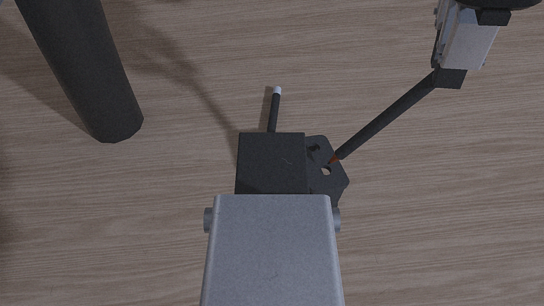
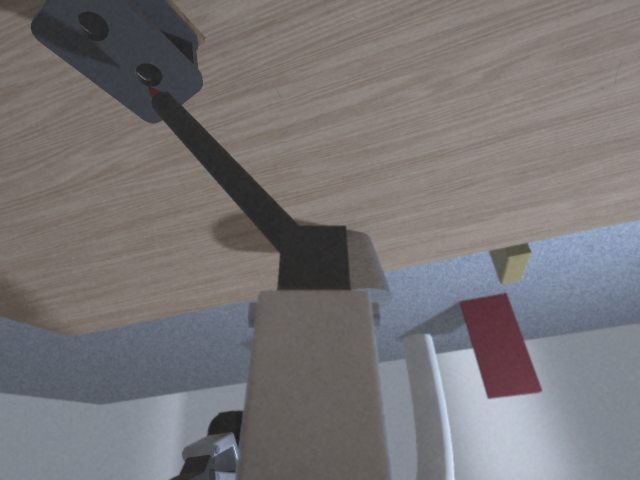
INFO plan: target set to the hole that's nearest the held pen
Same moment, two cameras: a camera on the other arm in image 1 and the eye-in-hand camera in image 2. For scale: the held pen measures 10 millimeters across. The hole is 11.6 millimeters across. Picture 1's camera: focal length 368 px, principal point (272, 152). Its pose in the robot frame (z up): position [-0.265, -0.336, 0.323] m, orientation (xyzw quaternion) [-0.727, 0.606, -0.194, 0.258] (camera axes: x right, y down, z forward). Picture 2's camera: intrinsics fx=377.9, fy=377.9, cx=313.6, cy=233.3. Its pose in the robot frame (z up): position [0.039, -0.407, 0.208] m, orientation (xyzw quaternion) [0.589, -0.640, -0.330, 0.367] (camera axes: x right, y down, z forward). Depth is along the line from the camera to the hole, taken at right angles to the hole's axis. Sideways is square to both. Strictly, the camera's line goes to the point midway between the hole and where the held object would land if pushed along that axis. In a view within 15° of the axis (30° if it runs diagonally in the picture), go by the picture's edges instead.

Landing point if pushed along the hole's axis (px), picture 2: (149, 76)
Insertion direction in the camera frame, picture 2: [-0.23, -0.78, 0.58]
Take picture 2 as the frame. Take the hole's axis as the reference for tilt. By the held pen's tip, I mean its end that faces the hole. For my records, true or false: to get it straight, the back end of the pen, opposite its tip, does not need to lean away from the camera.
False
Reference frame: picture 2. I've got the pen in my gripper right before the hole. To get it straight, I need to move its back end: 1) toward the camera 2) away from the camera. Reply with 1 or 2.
2
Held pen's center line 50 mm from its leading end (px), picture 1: (367, 132)
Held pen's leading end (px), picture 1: (327, 164)
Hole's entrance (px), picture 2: (148, 75)
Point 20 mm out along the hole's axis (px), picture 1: (330, 155)
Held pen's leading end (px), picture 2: (149, 87)
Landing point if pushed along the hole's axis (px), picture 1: (325, 170)
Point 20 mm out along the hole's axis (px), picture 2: (148, 100)
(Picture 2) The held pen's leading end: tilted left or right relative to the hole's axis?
Left
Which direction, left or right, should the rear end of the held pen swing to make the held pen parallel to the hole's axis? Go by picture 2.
Left
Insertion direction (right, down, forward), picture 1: [-0.14, 0.64, 0.75]
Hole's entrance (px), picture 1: (325, 169)
